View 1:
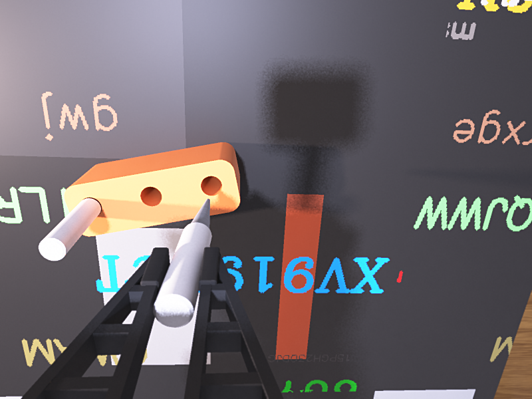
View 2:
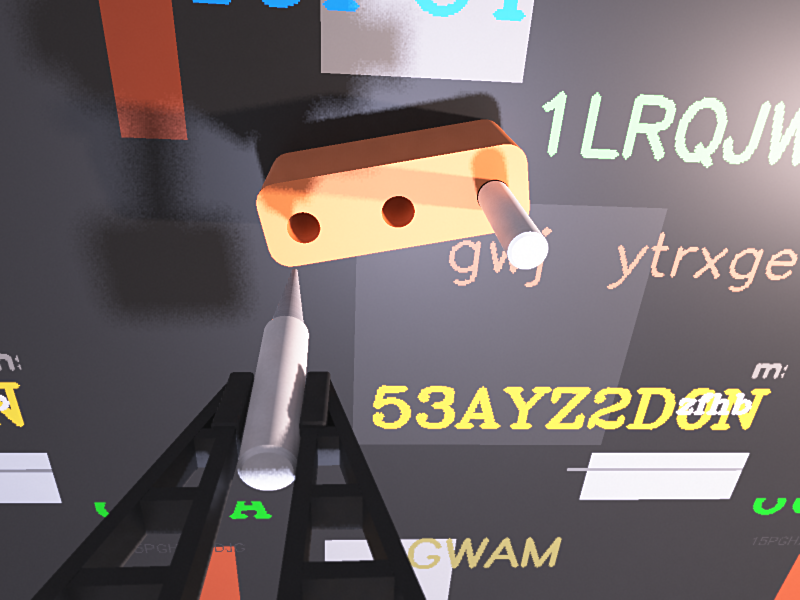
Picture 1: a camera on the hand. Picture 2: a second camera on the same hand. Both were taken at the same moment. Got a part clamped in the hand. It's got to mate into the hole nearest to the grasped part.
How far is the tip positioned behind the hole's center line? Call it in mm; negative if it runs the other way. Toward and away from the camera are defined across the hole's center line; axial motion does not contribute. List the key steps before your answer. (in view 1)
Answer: View 1: tip at [208, 200], hole at [211, 186]
View 2: tip at [294, 271], hole at [303, 227]
Let g be the gap along the axis, d the offset away from view 1's camera, and s the offset to the right in view 1
s ≈ -0.2 mm
In view 1 it looks 7.4 mm out along the axis: 0.34 g + 0.94 d = 7.4
In view 2 it looks 14.5 mm out along the axis: 0.37 g - 0.93 d + 0.04 s = 14.5
Solving: g = 30.9 mm, d = -3.3 mm
So: -3.3
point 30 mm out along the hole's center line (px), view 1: [207, 205]
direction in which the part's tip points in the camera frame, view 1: [-0.02, -0.37, 0.93]
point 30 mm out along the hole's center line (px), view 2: [295, 261]
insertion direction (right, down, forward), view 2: [-0.06, -0.47, 0.88]
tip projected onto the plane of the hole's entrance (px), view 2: [302, 236]
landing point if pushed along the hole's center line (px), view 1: [212, 180]
